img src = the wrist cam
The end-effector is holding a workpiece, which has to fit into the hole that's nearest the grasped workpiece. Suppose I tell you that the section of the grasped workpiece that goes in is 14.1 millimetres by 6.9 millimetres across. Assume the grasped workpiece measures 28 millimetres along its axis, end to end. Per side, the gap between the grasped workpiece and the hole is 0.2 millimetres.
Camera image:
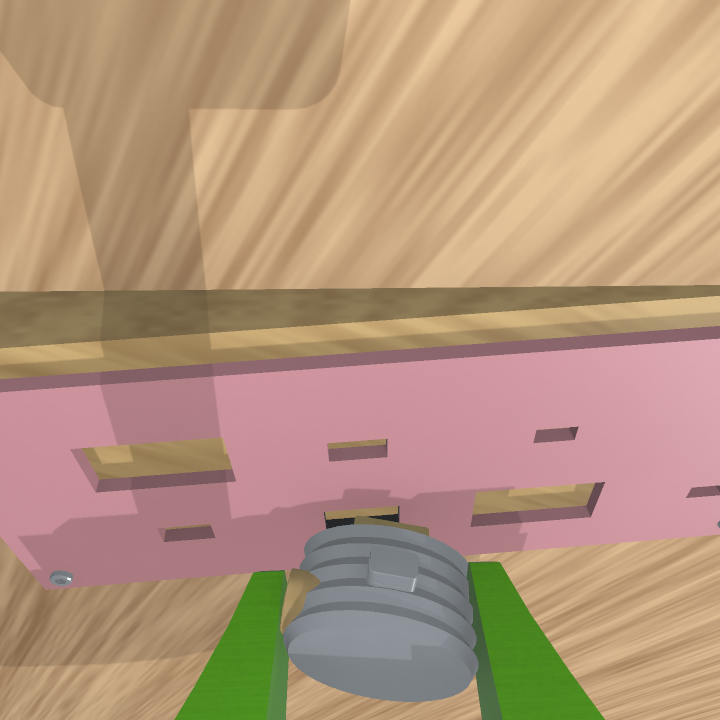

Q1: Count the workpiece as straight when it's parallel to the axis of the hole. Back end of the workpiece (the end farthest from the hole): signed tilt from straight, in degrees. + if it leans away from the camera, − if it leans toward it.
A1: -17°
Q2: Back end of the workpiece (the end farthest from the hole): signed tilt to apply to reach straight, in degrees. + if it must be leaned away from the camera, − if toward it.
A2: 17°
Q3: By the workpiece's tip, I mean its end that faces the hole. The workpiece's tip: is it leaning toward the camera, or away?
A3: away
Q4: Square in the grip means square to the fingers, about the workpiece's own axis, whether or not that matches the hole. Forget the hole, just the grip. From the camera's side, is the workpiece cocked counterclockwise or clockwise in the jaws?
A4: clockwise
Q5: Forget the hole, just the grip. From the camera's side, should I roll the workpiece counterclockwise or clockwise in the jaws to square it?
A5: counterclockwise
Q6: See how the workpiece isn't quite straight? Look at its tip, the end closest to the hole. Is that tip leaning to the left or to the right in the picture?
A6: Right
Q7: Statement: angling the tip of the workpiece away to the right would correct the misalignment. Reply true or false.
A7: false
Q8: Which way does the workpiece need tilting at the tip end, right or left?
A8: Left
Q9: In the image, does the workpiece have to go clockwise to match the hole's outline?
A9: No.
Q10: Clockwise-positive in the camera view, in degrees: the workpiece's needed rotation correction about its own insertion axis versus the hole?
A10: -10°
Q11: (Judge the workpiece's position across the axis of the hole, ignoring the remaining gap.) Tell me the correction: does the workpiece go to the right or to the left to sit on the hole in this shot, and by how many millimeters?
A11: To the left, 4.9 millimeters
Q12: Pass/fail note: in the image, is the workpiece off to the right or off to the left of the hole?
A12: Off to the right
